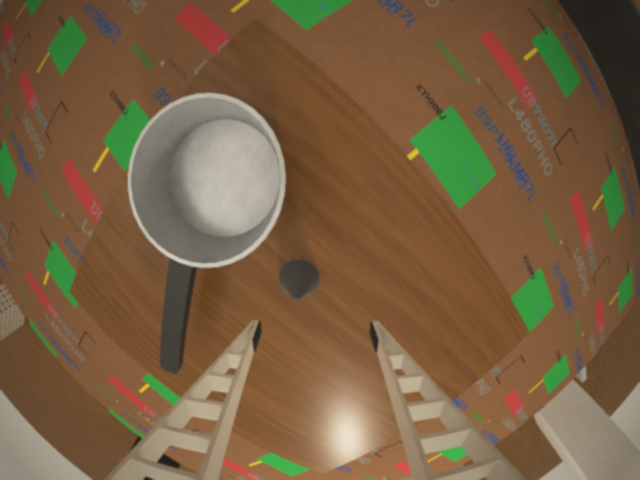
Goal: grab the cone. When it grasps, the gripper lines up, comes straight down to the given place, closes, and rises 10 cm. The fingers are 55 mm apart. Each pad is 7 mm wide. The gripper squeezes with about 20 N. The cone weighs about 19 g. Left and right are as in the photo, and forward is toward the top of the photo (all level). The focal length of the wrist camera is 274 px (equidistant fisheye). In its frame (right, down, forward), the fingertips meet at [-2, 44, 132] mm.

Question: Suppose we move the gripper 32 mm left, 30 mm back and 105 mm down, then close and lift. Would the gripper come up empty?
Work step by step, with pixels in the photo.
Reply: Open fingertips: [250, 291] and [310, 292]
Their height above the table: 29 mm
Way in: clear.
The fingers overlap it by 17 mm from their tips.
Width at the pads: 16 mm
Once gripped, the pads press on it about 20° from head-on.
Weight: about 19 g
Center of mass: [298, 283], 1 mm horizontally from the middle of where it's gripped
The pads can hold that.
Answer: No
